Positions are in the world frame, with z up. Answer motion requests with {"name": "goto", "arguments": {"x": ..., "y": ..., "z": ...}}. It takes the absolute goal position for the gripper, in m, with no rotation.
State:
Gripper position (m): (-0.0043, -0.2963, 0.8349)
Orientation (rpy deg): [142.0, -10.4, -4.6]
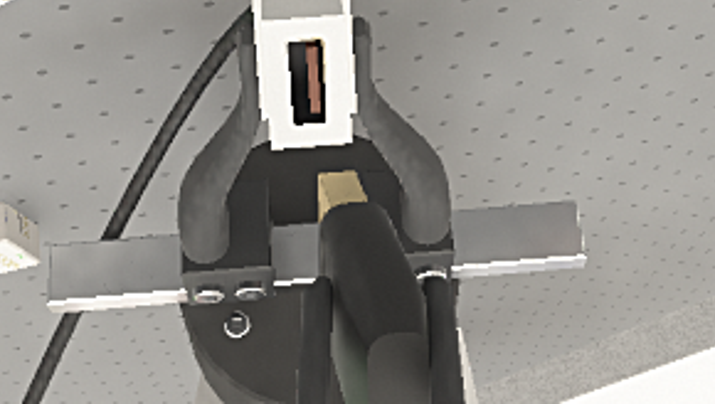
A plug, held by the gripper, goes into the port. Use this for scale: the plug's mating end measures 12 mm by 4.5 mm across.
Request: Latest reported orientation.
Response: [142.0, -10.4, -4.6]
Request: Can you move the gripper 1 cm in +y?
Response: {"name": "goto", "arguments": {"x": -0.0043, "y": -0.2863, "z": 0.8349}}
